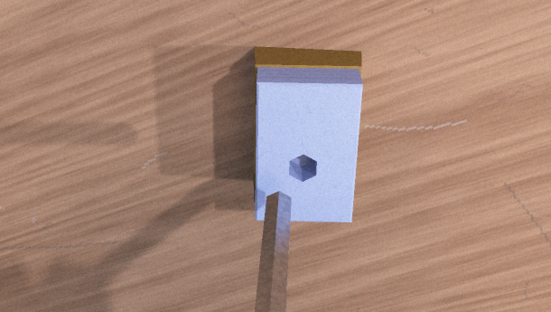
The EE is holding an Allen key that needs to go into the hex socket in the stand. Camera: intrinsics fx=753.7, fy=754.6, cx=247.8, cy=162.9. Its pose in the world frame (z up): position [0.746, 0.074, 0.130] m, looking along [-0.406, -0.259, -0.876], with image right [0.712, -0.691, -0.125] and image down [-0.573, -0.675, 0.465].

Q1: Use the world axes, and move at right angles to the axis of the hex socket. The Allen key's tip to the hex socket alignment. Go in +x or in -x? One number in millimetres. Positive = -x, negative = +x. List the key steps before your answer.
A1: Move right ≈ 4.2 mm, along [0.75, -0.66, -0.09]
Move away from the camera ≈ -1.9 mm, along [-0.66, -0.75, 0.00]
x: 4.2 × 0.75 + -1.9 × -0.66 = 4.4 mm
=> -4.4

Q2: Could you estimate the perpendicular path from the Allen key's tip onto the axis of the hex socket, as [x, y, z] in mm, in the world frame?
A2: [4.3, -1.3, -0.4]

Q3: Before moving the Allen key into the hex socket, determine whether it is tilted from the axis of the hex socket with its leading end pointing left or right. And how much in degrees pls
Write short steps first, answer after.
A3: Leading end at (278, 202)
20 mm back along its center line: (273, 277)
If it were straight, that would be at (278, 275)
The difference has a component of 5.8 px left
At about 7.12 px/mm, that's 5.8 / 7.12 = 0.8 mm
Its rear end leans asin(0.8 / 20) = 2° that way, so its leading end points right
=> right, 2 degrees

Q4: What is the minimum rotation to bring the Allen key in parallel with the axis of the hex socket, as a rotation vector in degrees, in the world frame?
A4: [1, 3, 0]

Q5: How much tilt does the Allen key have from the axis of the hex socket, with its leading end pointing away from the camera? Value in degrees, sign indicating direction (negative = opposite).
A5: -1

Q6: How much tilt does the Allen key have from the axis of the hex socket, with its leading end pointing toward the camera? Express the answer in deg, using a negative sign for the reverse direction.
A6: 1

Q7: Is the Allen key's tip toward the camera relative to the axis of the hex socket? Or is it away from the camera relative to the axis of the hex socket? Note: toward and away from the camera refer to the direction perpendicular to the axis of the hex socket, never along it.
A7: away

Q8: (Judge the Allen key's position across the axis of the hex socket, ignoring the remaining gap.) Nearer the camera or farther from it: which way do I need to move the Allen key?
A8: Nearer the camera.

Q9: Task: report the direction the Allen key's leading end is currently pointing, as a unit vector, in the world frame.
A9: [-0.02, 0.05, -1.00]
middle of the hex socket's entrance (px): (302, 168)
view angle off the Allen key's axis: 32 degrees
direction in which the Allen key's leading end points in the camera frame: [0.08, -0.49, 0.87]
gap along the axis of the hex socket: 8.0 mm
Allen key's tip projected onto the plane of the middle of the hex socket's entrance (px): (279, 178)
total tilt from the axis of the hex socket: 3 degrees
